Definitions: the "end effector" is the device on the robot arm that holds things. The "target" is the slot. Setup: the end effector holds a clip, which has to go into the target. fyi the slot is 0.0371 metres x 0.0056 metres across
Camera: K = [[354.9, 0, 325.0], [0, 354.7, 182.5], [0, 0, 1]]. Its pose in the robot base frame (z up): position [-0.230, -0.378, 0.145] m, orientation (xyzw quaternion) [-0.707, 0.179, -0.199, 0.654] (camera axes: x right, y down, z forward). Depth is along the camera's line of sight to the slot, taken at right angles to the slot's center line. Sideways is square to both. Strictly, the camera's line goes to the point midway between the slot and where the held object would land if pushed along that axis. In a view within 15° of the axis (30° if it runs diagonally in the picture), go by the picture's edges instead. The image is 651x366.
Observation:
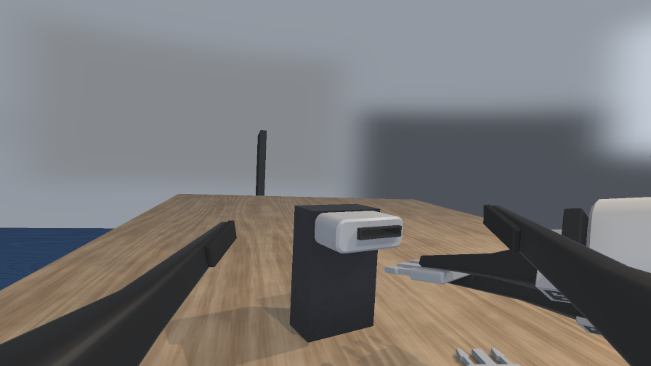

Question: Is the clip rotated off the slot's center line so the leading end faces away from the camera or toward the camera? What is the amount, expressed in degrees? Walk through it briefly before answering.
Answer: Leading end at [400, 265]
30 mm back along its center line: [437, 270]
If it were straight, that would be at [432, 278]
The difference has a component of 2.3 px away from the camera
At about 1.05 px/mm, that's 2.3 / 1.05 = 2.2 mm
Its tail end leans asin(2.2 / 30) = 4° that way, so its leading end points toward the camera
=> 4° toward
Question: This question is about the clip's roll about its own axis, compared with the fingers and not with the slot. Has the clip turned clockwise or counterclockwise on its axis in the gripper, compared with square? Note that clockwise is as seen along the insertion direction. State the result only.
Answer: Counterclockwise
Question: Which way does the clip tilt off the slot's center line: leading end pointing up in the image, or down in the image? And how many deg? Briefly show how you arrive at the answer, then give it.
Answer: Leading end at [400, 265]
30 mm back along its center line: [437, 270]
If it were straight, that would be at [432, 278]
The difference has a component of 9.8 px up in the image
At about 1.59 px/mm, that's 9.8 / 1.59 = 6.2 mm
Its tail end leans asin(6.2 / 30) = 12° that way, so its leading end points down in the image
=> 12° down
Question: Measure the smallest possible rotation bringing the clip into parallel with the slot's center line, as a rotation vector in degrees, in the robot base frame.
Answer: [10, 0, -8]
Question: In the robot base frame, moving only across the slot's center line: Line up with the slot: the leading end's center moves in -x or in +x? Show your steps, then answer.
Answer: Move down in the image ≈ -17.9 mm, along [-0.34, 0.00, -0.94]
Move away from the camera ≈ -8.2 mm, along [0.94, 0.00, -0.34]
x: -17.9 × -0.34 + -8.2 × 0.94 = -1.6 mm
=> -x
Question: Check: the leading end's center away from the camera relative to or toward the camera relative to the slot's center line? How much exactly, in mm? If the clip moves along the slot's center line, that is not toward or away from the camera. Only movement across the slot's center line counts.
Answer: 8.2 mm away
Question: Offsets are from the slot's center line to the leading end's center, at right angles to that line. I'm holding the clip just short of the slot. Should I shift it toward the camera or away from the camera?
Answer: I should shift it toward the camera.
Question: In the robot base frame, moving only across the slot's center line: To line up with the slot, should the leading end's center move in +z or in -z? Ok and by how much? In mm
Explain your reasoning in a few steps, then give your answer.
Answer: Move down in the image ≈ -17.9 mm, along [-0.34, 0.00, -0.94]
Move away from the camera ≈ -8.2 mm, along [0.94, 0.00, -0.34]
z: -17.9 × -0.94 + -8.2 × -0.34 = 19.6 mm
=> 19.6 mm +z
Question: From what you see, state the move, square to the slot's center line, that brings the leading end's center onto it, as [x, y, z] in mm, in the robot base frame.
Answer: [-1.7, 0.0, 19.6]
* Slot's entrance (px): [381, 232]
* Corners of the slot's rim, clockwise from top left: [361, 230], [400, 227], [399, 234], [361, 238]
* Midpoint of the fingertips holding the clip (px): [433, 269]
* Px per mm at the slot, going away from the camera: 1.0
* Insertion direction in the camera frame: [-0.51, -0.08, 0.85]
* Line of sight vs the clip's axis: 51°
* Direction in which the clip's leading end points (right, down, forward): [-0.63, 0.09, 0.77]
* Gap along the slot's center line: 19.8 mm
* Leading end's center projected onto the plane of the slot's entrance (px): [381, 258]
